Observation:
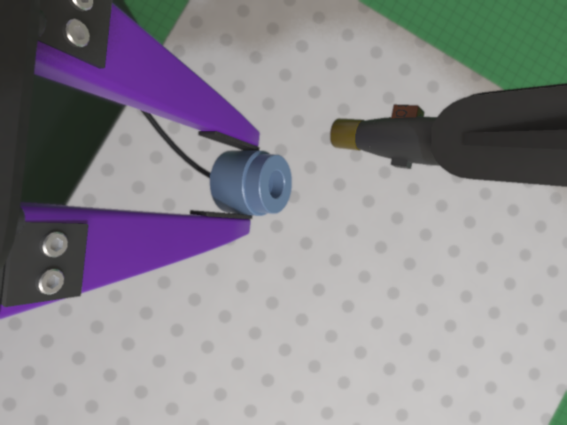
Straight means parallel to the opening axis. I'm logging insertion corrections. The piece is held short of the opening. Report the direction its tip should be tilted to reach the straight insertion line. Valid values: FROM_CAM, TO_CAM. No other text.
TO_CAM

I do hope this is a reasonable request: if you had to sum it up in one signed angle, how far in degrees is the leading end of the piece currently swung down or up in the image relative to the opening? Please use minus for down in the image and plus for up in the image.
+6°

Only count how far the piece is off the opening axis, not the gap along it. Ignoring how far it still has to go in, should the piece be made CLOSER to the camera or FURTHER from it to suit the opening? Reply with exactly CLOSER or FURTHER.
FURTHER

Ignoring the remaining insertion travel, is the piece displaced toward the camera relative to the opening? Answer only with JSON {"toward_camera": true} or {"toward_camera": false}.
{"toward_camera": true}

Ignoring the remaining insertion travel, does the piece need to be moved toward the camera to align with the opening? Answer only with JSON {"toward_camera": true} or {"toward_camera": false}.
{"toward_camera": false}

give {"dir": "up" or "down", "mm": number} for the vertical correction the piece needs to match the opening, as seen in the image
{"dir": "down", "mm": 18.6}

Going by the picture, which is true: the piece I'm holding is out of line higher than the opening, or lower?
higher
